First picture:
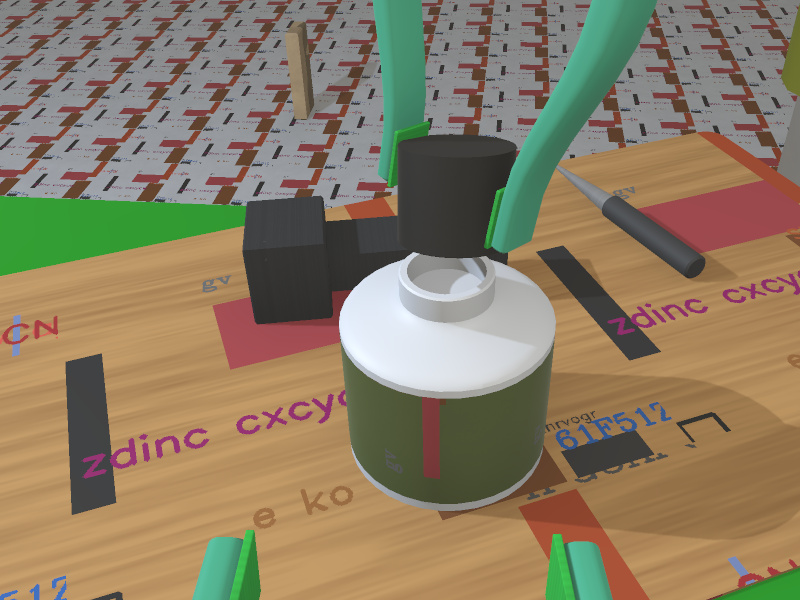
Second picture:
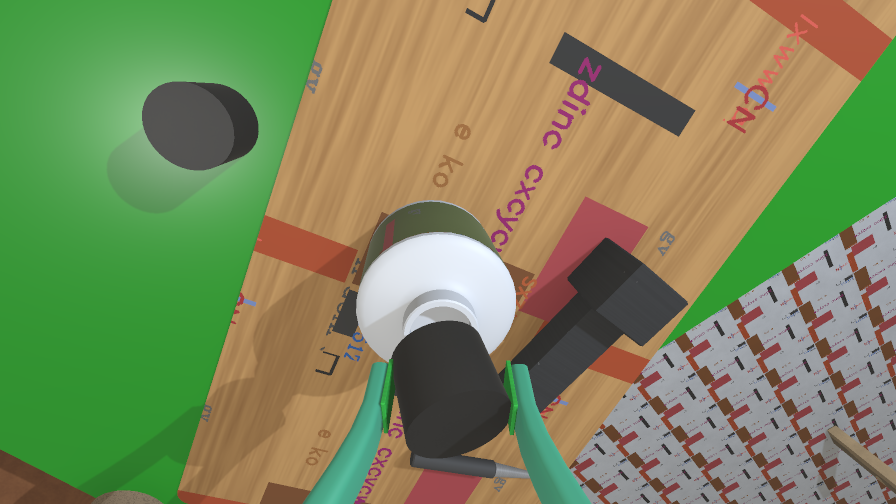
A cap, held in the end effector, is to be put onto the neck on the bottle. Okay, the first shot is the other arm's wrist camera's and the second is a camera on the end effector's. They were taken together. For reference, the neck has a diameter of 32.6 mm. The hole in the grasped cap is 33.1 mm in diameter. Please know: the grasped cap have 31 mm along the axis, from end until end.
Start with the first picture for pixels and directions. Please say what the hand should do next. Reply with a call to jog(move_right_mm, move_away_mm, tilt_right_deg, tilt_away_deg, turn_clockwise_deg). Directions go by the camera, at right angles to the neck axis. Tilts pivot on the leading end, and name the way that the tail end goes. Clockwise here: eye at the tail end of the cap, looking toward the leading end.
jog(-2.5, 1.1, -1, -16, 0)
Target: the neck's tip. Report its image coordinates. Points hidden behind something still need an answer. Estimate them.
[446, 270]
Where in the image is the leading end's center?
[454, 240]
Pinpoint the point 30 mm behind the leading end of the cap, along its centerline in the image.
[456, 148]
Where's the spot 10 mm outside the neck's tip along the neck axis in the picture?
[446, 245]
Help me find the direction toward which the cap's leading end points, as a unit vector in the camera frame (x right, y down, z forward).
[0.00, 0.93, 0.37]
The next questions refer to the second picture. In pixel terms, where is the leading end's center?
[437, 354]
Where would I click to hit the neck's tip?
[441, 334]
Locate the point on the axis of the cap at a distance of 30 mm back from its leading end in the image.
[459, 423]
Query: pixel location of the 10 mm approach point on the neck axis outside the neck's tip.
[443, 348]
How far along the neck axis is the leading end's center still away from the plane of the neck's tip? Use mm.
12.6 mm
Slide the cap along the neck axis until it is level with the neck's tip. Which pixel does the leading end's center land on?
[435, 336]
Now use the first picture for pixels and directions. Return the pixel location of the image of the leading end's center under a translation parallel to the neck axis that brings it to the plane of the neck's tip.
[454, 272]
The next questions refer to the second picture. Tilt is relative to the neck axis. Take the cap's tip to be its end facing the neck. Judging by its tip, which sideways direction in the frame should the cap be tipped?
Right
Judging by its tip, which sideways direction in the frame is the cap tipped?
Left
